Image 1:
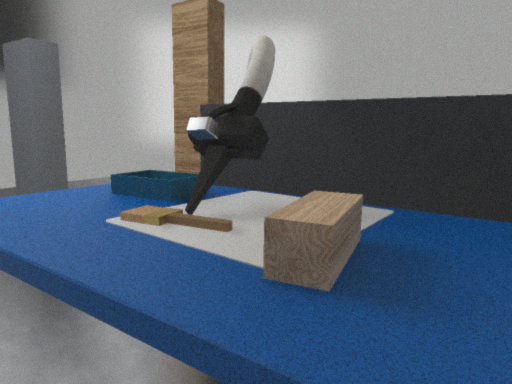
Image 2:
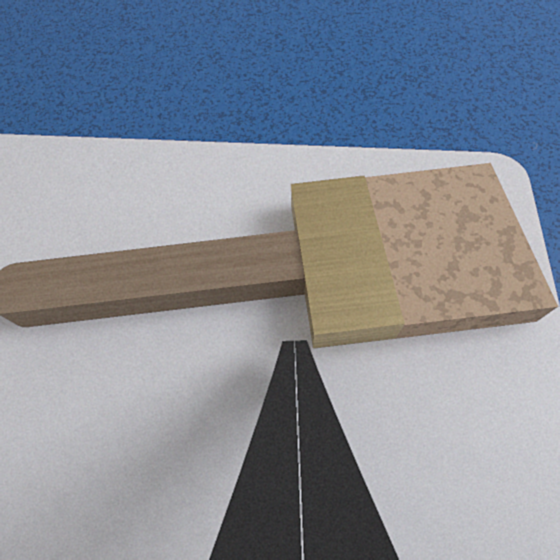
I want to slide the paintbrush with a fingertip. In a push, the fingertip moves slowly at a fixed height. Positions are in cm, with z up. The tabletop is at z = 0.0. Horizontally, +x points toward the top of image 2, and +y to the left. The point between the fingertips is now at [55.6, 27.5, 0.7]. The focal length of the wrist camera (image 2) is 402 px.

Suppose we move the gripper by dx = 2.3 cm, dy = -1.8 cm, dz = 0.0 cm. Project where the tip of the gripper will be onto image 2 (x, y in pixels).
[350, 287]

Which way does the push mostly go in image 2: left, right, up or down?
up

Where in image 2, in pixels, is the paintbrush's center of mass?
[317, 260]

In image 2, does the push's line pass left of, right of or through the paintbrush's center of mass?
Right of it

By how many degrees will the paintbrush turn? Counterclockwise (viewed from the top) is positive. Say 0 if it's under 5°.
9

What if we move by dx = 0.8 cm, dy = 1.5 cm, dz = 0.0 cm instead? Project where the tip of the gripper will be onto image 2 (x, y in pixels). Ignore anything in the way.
[246, 334]
